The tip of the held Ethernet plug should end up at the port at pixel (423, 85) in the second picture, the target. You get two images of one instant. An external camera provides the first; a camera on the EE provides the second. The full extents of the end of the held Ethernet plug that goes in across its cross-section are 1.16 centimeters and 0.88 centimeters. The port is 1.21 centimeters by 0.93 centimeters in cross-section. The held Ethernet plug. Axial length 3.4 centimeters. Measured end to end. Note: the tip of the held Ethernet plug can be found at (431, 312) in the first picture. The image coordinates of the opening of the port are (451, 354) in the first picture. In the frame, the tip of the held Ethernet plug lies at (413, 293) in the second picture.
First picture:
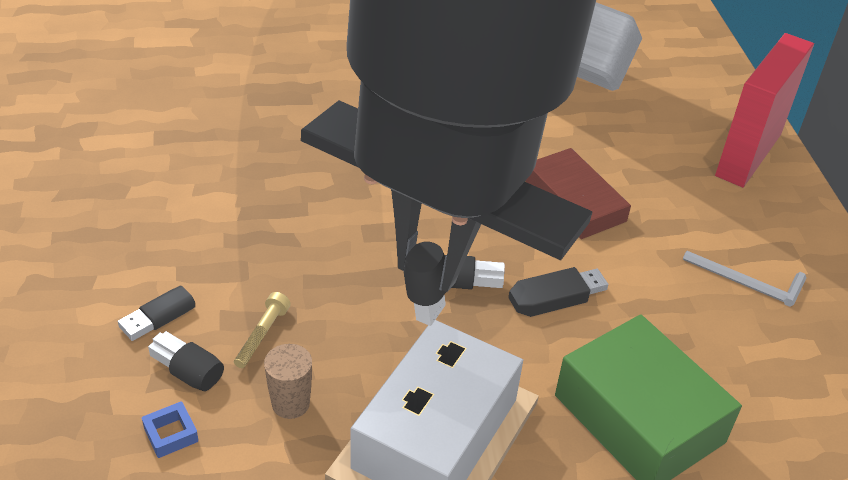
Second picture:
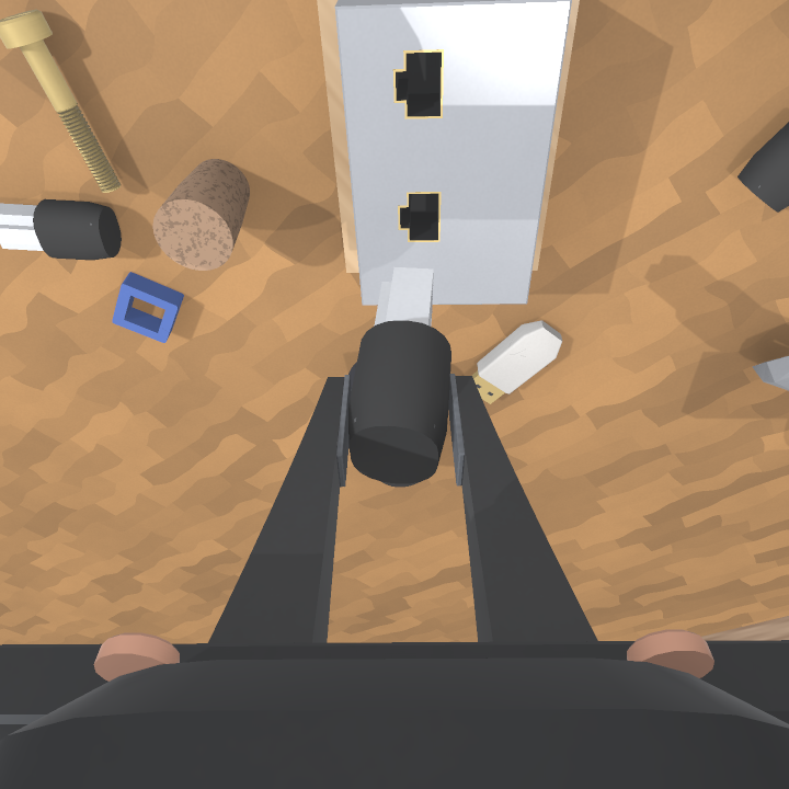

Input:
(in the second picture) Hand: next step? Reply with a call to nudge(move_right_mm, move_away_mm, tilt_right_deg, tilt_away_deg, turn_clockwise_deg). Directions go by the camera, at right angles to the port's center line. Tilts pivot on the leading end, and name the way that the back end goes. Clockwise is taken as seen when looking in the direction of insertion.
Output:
nudge(1.3, -20.4, 4, -8, -1)
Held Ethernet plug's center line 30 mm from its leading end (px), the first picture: (425, 263)
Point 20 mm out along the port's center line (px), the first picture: (454, 323)
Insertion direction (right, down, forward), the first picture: [-0.05, 0.72, 0.69]
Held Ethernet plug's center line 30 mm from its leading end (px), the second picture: (396, 434)
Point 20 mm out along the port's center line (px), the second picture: (423, 120)
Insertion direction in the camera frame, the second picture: [0.04, -0.70, 0.72]
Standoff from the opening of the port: 44.9 mm
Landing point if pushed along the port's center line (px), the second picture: (416, 181)
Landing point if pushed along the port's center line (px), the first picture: (425, 384)
